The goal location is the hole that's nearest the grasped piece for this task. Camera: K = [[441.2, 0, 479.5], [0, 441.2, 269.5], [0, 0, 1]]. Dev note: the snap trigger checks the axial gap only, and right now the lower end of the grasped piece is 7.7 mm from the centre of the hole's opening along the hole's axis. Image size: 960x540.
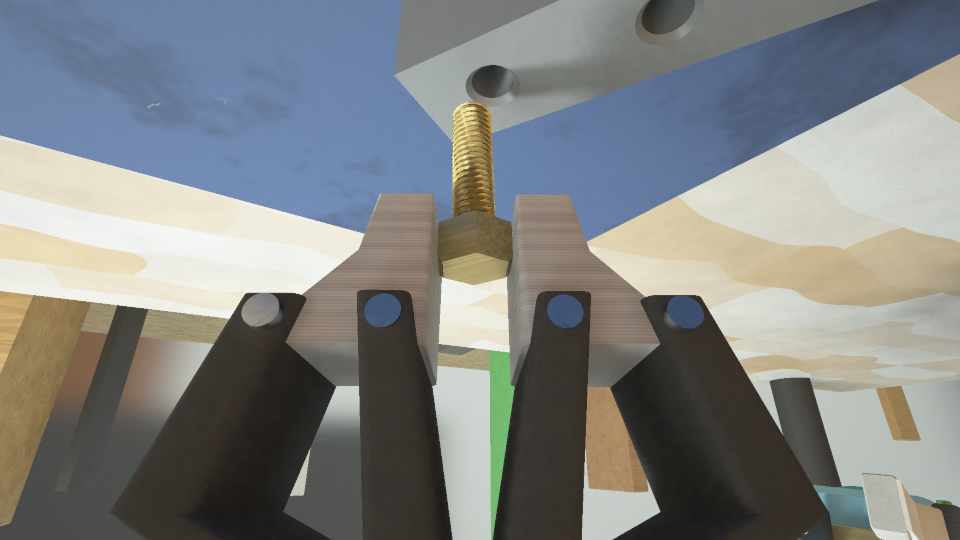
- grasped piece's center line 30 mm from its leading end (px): (474, 242)
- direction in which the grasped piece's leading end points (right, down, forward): [-0.02, -0.90, 0.44]
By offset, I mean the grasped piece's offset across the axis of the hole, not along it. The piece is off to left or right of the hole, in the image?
Left
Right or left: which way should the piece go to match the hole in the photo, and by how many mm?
Right, 4.4 mm
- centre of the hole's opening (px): (492, 86)
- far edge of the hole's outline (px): (492, 102)
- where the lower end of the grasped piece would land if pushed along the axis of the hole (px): (472, 86)
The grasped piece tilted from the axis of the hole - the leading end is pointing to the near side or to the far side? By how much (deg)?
far side, 3°
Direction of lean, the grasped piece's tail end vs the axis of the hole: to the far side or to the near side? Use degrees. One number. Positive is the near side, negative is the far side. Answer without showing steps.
3
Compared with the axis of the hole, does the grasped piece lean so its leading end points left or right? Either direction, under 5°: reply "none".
none
